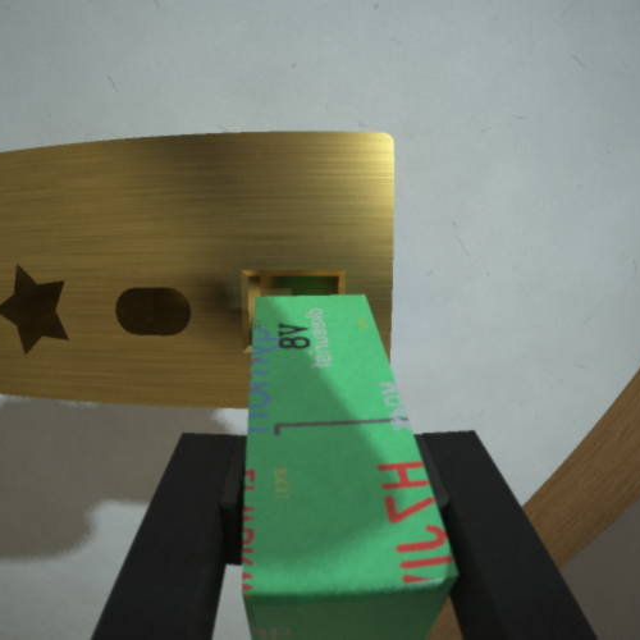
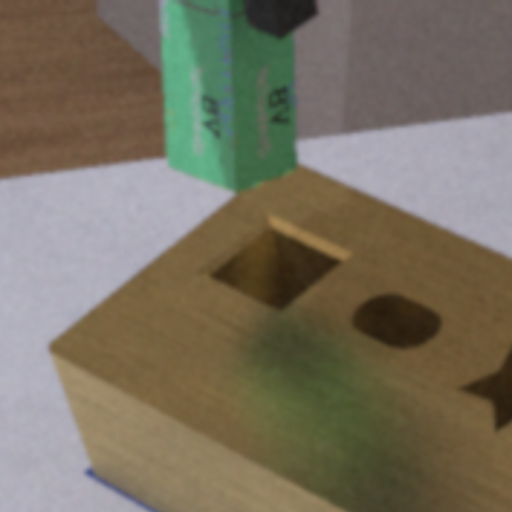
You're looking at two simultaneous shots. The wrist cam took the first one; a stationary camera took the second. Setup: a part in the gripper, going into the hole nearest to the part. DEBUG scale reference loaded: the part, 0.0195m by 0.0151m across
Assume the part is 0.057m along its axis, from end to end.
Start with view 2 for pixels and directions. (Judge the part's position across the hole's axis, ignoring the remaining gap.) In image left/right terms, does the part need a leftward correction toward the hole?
No

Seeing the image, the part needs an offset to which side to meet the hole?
The right

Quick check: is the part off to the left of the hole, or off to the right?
It's off to the left.

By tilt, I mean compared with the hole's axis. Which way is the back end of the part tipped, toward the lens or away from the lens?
Away from the lens

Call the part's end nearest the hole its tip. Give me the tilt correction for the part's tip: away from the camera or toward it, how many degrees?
Away from the camera, 13.5°

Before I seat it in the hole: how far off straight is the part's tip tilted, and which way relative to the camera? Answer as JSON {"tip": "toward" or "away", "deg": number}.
{"tip": "toward", "deg": 13.5}

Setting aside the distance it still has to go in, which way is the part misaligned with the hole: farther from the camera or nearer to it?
Farther

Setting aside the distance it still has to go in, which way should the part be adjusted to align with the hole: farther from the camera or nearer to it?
Nearer

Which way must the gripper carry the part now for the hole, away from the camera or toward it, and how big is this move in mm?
Toward the camera, 2.6 mm.

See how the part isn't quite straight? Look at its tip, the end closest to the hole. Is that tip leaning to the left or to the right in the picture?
Left
